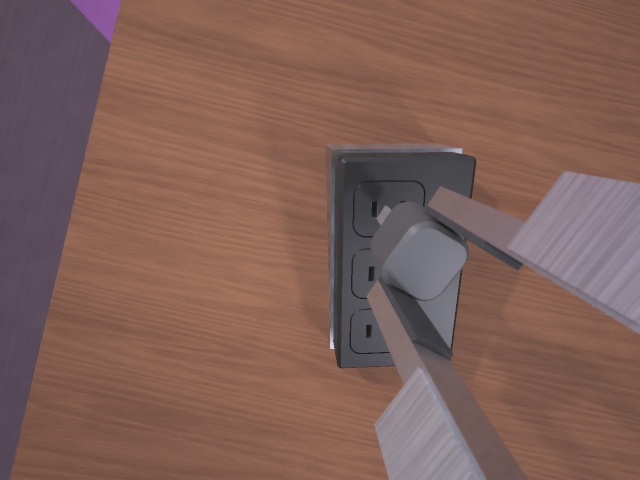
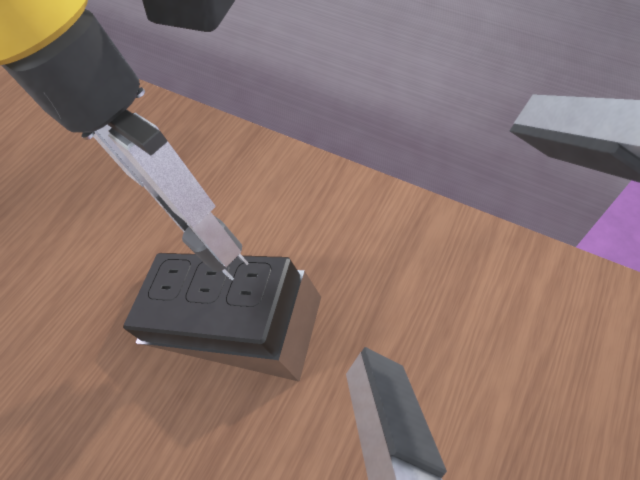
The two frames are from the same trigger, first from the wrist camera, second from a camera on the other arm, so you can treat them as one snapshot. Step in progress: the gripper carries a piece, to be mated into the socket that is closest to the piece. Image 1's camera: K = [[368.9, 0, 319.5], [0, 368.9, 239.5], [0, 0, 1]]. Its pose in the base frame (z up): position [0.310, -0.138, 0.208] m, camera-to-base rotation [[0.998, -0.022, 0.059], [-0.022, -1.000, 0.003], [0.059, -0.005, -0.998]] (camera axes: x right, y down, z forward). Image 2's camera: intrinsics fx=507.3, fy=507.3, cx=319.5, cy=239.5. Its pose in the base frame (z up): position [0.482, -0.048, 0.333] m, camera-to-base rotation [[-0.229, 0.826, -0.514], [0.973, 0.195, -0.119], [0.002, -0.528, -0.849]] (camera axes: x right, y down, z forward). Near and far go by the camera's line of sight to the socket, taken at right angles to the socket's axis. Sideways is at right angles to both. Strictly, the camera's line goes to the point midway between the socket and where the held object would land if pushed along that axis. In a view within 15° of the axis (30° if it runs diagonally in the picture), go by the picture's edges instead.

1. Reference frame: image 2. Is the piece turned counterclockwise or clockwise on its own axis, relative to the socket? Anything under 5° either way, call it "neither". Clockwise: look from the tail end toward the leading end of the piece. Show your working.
Across its leading end, its midline runs from [229, 278] to [246, 261]
Matched to the socket, that would run from [234, 280] to [241, 260]
So it's rolled about 31° clockwise
Final answer: clockwise
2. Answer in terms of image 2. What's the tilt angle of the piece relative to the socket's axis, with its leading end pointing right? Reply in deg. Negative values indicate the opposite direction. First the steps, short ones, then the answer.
Leading end at [238, 270]
10 mm back along its center line: [229, 261]
If it were straight, that would be at [230, 261]
The difference has a component of 0.6 px left
At about 1.71 px/mm, that's 0.6 / 1.71 = 0.4 mm
Its tail end leans asin(0.4 / 10) = 2° that way, so its leading end points right
Final answer: 2
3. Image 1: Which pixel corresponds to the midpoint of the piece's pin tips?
[395, 219]
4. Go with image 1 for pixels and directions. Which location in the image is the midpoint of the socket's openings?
[388, 209]
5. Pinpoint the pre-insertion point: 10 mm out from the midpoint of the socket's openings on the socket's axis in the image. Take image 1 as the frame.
[394, 215]
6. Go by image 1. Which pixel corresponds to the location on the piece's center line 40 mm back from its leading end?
[426, 264]
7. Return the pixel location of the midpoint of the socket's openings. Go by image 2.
[248, 283]
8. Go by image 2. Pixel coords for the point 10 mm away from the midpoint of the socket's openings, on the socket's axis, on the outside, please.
[241, 275]
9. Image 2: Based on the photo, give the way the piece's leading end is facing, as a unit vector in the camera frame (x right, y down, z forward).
[0.38, 0.58, 0.73]
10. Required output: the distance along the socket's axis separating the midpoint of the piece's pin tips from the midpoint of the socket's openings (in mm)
15.0 mm
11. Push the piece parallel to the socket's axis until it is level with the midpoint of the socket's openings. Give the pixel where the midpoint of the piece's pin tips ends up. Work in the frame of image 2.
[248, 282]
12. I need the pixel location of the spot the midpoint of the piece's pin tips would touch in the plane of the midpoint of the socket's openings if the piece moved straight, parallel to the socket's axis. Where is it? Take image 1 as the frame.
[386, 210]
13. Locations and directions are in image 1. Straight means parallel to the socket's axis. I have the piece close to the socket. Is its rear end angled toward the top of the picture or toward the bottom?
Bottom
